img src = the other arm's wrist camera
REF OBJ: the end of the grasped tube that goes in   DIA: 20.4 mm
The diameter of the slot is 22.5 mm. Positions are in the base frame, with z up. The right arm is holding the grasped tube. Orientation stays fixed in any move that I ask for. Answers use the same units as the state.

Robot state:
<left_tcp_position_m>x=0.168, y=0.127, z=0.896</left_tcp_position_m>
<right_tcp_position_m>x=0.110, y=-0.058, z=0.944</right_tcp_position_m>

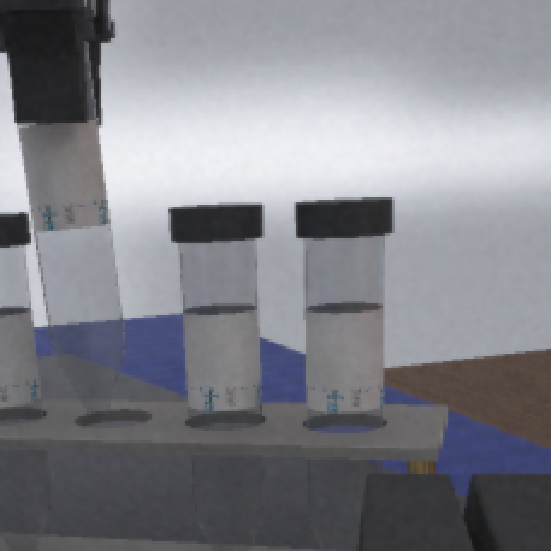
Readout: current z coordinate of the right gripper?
0.944 m
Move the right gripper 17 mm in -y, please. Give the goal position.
x=0.110, y=-0.075, z=0.944
